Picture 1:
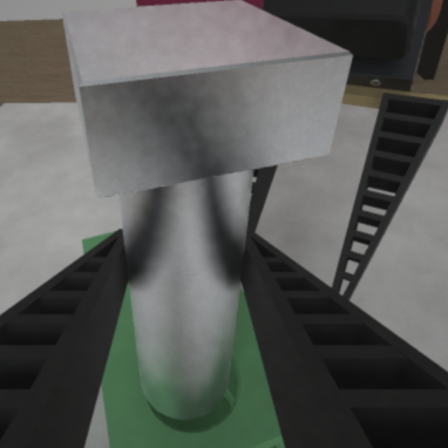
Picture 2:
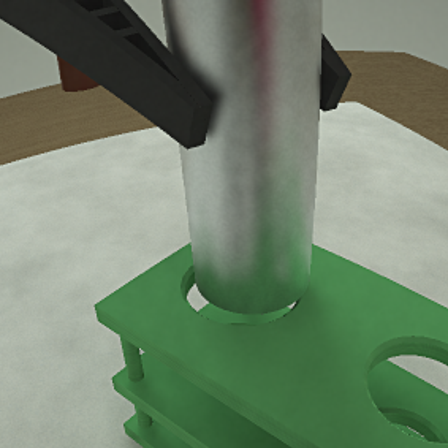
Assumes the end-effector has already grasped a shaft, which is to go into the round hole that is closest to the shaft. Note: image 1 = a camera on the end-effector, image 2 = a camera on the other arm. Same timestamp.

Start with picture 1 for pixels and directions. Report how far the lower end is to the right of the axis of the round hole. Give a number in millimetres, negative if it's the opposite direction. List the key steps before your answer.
Lower end at [184, 373], round hole at [192, 378]
Gap along the axis ≈ 1.0 mm
Pushed straight in, it lands at [184, 375]
Its miss has a component of 7.1 px left
Scale that way ≈ 2.84 px/mm
Offset = 7.1 / 2.84 = 2.5 mm
So: -2.5
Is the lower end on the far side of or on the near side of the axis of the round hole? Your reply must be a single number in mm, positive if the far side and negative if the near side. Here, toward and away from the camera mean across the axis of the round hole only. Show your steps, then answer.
Picture 1: lower end at [184, 373], round hole at [192, 378]
Picture 2: lower end at [252, 280], round hole at [241, 284]
Let g be the gap along the axis, d the offset away from picture 1's camera, and s the offset to the right in picture 1
s ≈ -2.5 mm
In picture 1 it looks 1.8 mm out along the axis: 0.46 g + 0.89 d + 0.02 s = 1.8
In picture 2 it looks 1.2 mm out along the axis: 0.79 g - 0.46 d - 0.4 s = 1.2
Solving: g = 1.1 mm, d = 1.5 mm
So: +1.5
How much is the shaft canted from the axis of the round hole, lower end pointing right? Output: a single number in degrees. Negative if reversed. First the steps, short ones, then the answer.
Lower end at [184, 373]
50 mm back along its center line: [184, 278]
If it were straight, that would be at [173, 280]
The difference has a component of 11.7 px right
At about 3.55 px/mm, that's 11.7 / 3.55 = 3.3 mm
Its top leans asin(3.3 / 50) = 4° that way, so its lower end points left
So: -4
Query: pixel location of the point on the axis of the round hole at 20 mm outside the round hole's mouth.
[189, 346]
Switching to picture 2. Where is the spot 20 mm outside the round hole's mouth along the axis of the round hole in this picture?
[243, 222]
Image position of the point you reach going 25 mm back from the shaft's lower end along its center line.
[250, 202]
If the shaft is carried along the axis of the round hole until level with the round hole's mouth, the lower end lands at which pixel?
[252, 283]
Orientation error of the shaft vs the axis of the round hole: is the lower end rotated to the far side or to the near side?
far side
